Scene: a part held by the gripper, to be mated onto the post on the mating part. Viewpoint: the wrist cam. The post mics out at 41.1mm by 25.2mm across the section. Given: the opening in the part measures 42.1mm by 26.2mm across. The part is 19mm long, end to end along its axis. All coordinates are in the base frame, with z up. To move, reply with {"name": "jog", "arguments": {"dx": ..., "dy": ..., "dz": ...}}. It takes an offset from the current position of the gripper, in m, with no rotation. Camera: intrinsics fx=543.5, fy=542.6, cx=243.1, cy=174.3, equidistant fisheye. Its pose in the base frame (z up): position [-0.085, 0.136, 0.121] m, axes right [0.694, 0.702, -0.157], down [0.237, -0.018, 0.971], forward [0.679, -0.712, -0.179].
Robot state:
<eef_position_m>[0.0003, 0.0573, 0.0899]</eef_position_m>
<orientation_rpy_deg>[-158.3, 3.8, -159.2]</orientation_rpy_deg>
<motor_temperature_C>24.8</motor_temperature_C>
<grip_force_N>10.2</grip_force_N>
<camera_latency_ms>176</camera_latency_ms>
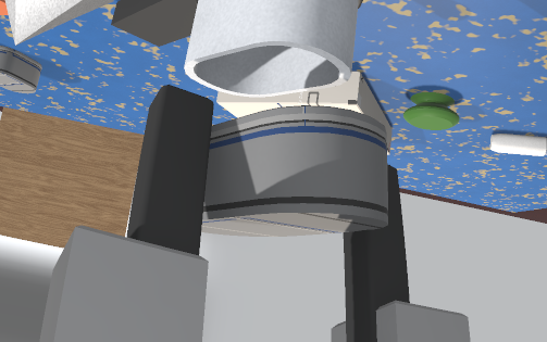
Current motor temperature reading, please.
24.8 C
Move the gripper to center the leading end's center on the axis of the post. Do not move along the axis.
{"name": "jog", "arguments": {"dx": -0.0029, "dy": -0.0052, "dz": 0.0000}}
